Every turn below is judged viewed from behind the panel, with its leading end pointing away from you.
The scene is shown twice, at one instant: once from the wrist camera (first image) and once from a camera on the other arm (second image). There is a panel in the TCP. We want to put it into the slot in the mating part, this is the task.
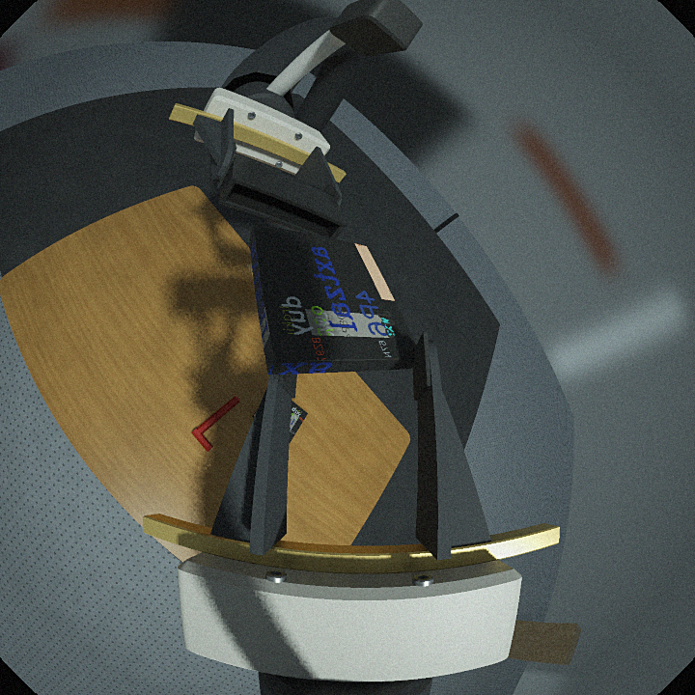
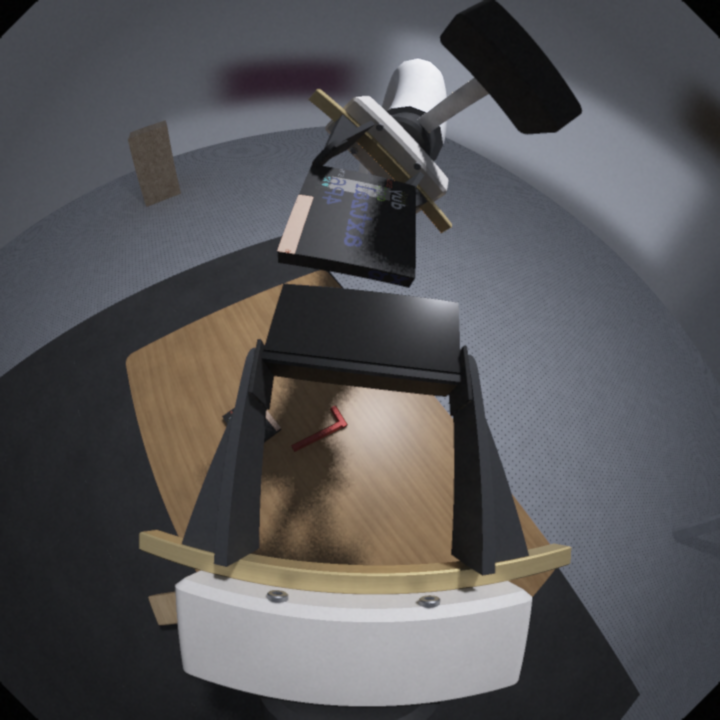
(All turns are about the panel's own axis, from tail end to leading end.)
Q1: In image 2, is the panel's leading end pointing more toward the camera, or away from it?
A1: toward

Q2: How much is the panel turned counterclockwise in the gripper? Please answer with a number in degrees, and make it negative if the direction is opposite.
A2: -29

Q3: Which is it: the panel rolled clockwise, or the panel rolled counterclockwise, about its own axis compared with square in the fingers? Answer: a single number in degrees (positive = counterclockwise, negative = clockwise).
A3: -29
